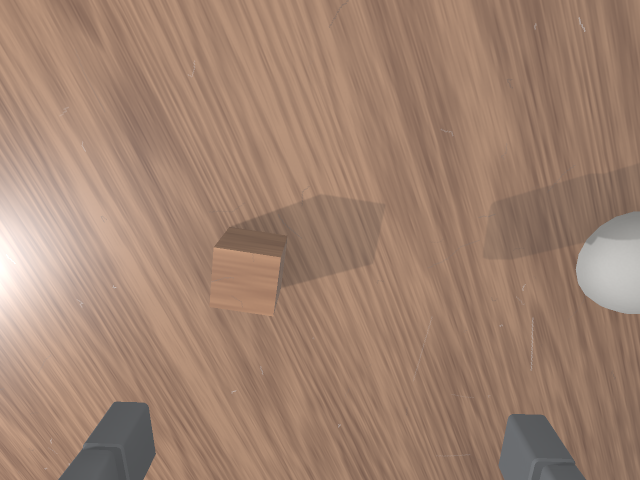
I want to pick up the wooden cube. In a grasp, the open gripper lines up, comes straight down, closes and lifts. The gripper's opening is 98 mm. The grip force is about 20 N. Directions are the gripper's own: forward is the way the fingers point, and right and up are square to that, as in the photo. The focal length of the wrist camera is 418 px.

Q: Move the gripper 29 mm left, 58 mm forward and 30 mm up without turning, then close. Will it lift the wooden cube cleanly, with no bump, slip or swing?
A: Yes
